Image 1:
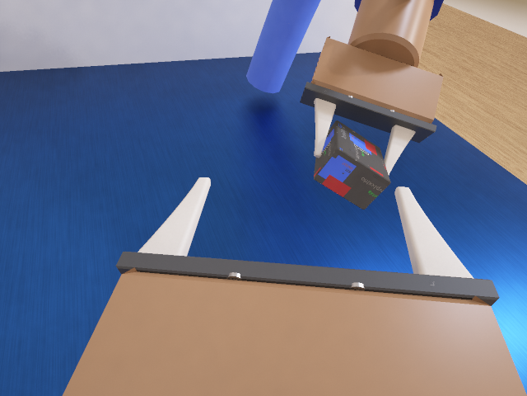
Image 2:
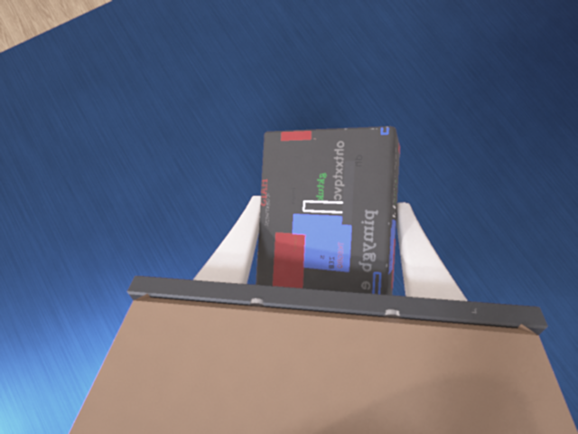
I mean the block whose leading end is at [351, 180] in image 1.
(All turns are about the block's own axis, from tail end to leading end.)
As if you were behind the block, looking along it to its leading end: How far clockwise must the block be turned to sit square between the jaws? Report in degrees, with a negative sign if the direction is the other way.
14
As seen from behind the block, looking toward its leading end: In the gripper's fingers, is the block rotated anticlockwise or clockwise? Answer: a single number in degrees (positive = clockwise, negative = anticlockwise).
-14
